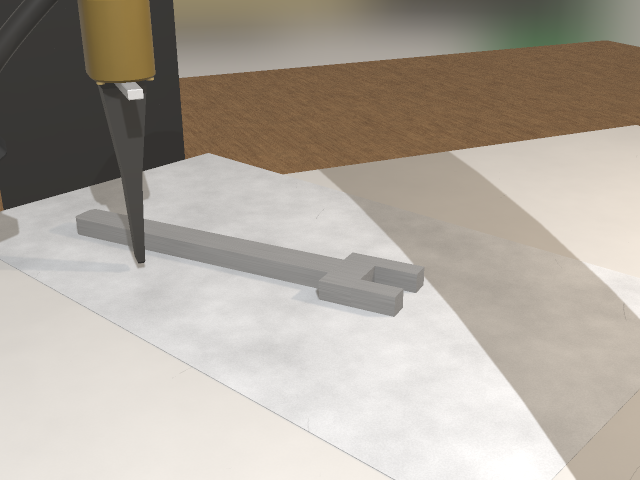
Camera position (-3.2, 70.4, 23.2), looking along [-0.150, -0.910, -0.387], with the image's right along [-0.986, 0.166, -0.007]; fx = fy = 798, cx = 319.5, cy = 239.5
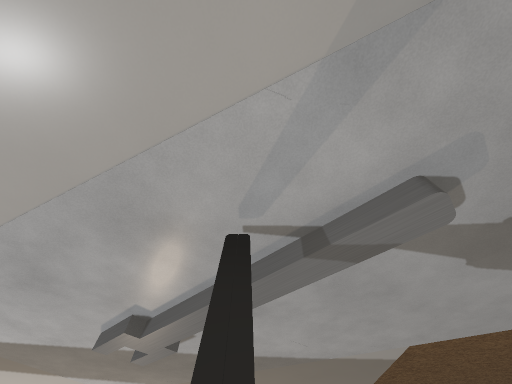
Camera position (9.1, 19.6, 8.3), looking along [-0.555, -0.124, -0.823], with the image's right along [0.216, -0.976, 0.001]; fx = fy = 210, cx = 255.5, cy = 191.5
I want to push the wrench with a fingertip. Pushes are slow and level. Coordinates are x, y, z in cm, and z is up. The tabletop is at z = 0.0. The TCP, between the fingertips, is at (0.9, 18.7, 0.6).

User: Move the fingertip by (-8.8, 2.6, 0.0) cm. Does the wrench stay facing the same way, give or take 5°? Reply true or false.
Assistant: true

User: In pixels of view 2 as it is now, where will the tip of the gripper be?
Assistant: (184, 313)
